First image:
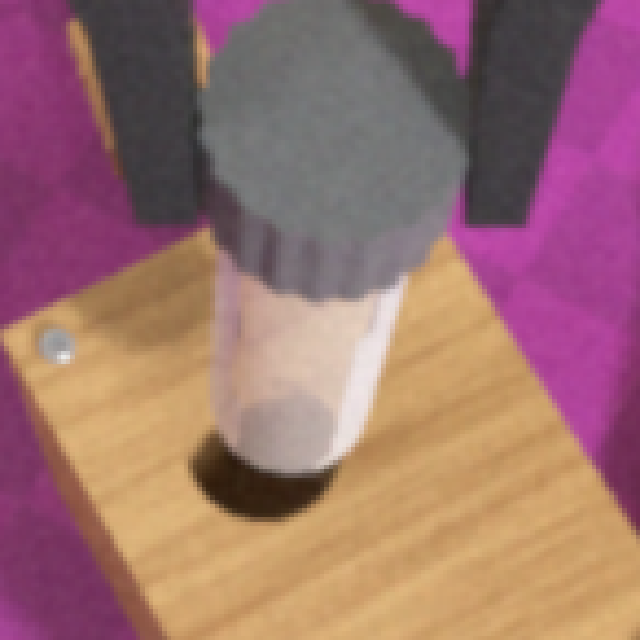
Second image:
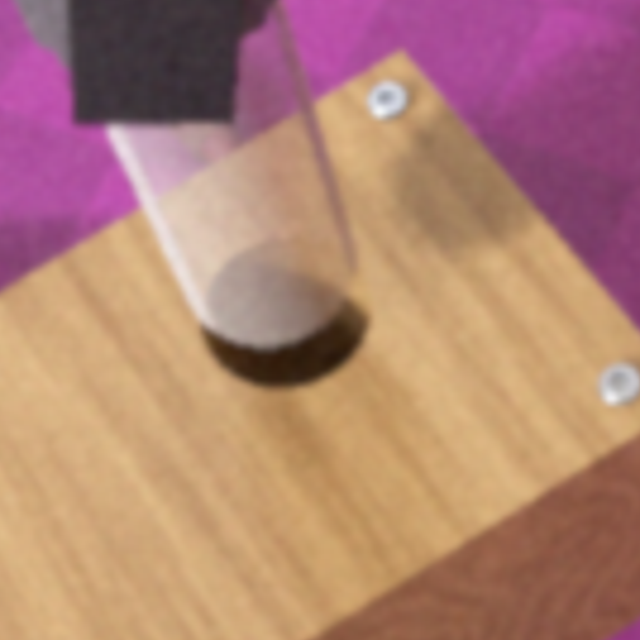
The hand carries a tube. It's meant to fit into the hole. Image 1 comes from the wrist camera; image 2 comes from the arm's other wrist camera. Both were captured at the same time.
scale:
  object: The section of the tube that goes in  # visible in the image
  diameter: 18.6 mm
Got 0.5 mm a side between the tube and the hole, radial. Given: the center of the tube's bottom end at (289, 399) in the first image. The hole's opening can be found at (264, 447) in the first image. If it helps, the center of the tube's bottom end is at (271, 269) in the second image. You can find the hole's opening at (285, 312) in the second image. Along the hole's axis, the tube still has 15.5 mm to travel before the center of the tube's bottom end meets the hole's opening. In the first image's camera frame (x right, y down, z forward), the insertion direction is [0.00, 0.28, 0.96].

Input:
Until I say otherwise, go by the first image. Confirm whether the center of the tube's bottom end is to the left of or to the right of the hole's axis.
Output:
Right
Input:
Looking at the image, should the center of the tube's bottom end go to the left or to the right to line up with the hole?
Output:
Left
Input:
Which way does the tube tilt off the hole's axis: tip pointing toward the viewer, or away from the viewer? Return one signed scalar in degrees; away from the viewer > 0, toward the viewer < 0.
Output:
3
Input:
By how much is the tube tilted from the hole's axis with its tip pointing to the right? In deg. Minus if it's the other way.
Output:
-4
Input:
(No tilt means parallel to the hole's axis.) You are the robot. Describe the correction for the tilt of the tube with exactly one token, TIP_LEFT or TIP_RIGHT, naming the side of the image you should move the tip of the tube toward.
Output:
TIP_RIGHT
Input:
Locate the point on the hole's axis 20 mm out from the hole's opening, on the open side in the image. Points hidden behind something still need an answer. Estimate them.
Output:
(260, 386)
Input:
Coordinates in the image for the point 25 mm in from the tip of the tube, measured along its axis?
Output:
(302, 320)
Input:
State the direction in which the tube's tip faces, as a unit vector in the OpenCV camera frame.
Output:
[-0.07, 0.23, 0.97]
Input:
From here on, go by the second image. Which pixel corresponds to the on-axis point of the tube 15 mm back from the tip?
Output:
(246, 204)
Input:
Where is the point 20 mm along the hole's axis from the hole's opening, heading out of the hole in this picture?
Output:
(262, 221)
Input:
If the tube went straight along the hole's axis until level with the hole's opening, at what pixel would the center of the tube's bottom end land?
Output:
(288, 337)
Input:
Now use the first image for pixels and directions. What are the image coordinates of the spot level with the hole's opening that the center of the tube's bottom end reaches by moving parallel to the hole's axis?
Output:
(290, 446)
